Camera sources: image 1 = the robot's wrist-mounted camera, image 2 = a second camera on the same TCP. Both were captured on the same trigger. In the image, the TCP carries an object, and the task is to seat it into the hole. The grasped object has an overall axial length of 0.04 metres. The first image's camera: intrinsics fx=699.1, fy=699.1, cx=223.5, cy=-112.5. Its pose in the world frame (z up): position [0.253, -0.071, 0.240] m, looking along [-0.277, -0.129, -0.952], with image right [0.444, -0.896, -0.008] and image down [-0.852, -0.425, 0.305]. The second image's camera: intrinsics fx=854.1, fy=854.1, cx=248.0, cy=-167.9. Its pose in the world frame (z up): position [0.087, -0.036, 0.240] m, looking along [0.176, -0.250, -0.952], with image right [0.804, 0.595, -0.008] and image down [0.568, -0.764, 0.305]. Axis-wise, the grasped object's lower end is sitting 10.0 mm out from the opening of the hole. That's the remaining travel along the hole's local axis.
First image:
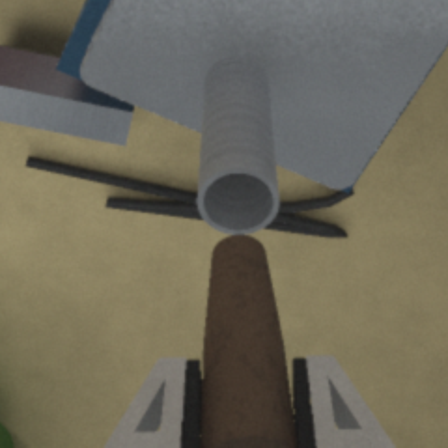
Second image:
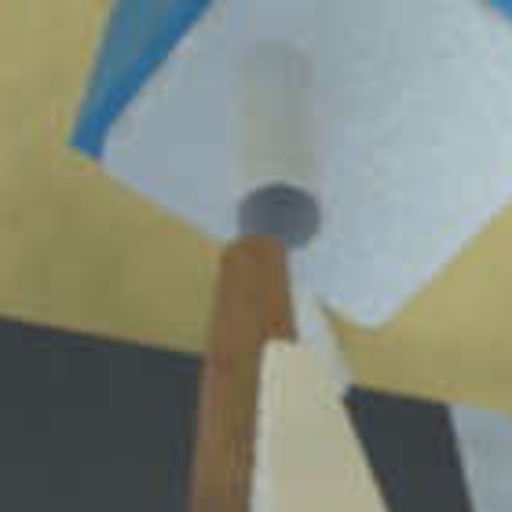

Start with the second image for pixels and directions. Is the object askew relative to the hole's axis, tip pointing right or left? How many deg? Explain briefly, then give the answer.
Tip at (254, 260)
30 mm back along its center line: (252, 445)
If it were straight, that would be at (253, 440)
The difference has a component of 1.2 px left
At about 7.69 px/mm, that's 1.2 / 7.69 = 0.2 mm
Its tail end leans asin(0.2 / 30) = 0° that way
Answer: 0°

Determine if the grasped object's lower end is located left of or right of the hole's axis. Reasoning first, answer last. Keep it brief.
Tip at (254, 260), hole at (278, 218)
Gap along the axis ≈ 10.0 mm
Pushed straight in, it lands at (254, 215)
Its miss has a component of 24.6 px left
Scale that way ≈ 5.73 px/mm
Offset = 24.6 / 5.73 = 4.3 mm
Answer: Left

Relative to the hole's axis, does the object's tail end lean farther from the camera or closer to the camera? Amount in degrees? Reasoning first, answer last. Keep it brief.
Tip at (254, 260)
30 mm back along its center line: (252, 445)
If it were straight, that would be at (253, 440)
The difference has a component of 4.6 px farther from the camera
At about 5.65 px/mm, that's 4.6 / 5.65 = 0.8 mm
Its tail end leans asin(0.8 / 30) = 2° that way, so its tip points closer to the camera
Answer: 2° farther
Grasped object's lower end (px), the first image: (239, 256)
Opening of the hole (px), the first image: (238, 202)
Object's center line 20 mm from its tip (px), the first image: (243, 348)
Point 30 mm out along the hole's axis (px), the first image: (240, 329)
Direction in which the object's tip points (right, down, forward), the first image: [-0.02, -0.31, 0.95]
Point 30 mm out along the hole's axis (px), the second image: (284, 375)
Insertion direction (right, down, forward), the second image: [0.01, -0.31, 0.95]
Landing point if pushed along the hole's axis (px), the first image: (238, 218)

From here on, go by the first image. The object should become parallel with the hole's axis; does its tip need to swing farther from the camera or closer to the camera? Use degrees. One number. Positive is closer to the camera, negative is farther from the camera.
0

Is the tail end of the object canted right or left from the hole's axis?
Right

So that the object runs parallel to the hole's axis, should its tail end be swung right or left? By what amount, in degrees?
2° left
